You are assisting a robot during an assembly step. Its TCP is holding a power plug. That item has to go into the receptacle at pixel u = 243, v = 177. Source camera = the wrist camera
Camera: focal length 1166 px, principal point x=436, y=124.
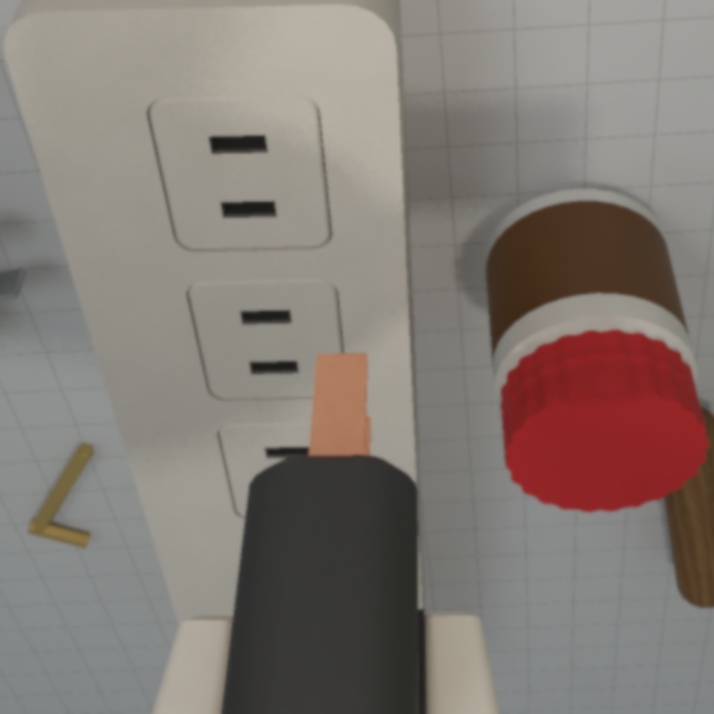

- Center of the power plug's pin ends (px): x=344, y=387
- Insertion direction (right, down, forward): [-0.02, -0.63, 0.78]
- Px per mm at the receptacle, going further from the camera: 5.1
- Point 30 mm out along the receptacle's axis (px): x=217, y=335
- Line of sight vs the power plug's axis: 52°
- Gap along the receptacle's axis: 33.2 mm
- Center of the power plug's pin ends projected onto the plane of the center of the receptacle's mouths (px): x=354, y=209
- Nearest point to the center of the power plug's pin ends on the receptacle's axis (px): x=214, y=355

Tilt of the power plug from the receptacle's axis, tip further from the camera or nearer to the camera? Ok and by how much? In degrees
0°

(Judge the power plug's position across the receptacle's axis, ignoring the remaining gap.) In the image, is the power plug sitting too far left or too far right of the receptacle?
Right

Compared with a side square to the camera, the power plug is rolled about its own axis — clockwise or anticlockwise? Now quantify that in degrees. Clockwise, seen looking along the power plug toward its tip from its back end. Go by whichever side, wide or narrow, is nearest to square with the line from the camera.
Anticlockwise, 4°

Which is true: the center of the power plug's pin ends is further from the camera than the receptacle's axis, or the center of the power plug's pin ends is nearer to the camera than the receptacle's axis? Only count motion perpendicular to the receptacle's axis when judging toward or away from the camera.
Further

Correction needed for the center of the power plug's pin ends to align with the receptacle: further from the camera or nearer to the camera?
Nearer
